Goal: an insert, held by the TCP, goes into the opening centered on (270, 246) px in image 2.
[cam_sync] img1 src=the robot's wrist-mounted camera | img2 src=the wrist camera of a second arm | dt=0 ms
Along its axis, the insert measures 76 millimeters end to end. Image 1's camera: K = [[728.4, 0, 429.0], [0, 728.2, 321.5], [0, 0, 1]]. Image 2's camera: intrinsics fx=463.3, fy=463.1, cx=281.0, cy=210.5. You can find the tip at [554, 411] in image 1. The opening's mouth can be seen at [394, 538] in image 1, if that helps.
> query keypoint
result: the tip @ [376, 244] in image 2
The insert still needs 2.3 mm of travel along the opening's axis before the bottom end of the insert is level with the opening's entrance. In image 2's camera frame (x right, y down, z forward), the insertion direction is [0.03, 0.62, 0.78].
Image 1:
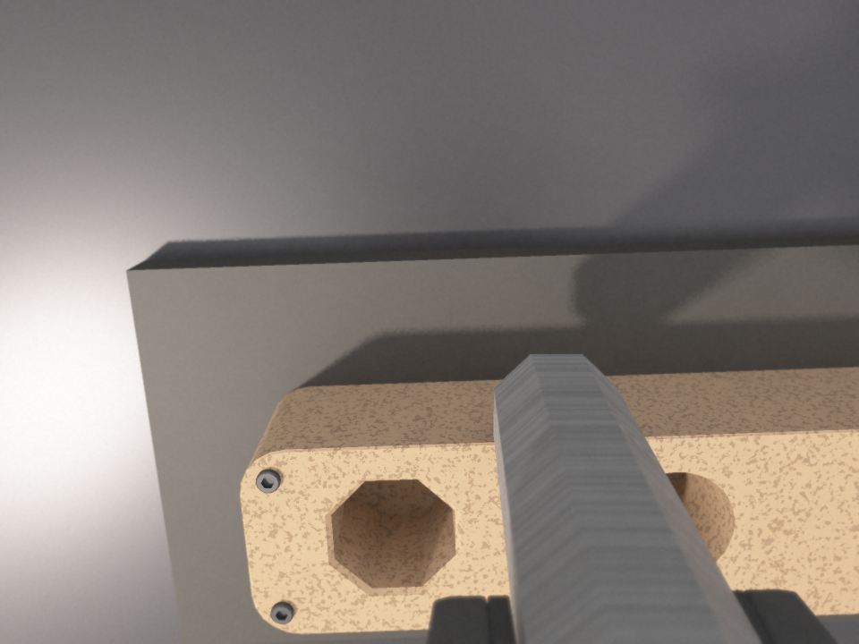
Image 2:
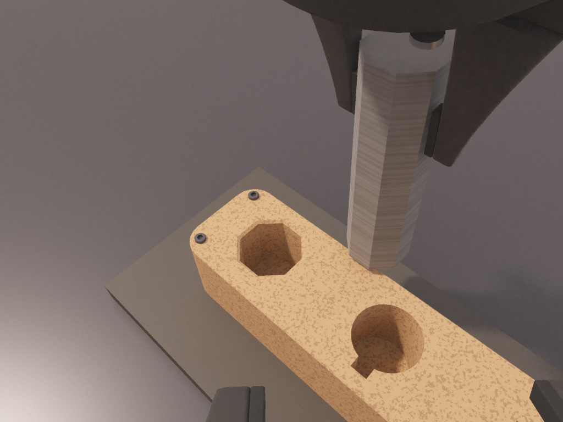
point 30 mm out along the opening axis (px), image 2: [266, 192]
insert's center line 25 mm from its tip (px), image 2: [384, 196]
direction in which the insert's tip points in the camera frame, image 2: [0.07, 0.65, 0.76]
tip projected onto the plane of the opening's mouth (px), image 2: [376, 248]
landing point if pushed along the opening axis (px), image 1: [552, 406]
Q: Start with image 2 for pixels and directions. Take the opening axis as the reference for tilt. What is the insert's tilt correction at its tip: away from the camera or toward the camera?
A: The tip needs 2° away from the camera.
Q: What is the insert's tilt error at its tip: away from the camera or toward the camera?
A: The tip is off by 2° toward the camera.
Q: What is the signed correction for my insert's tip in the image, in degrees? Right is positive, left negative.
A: -2°
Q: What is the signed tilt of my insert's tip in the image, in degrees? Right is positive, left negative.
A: 2°
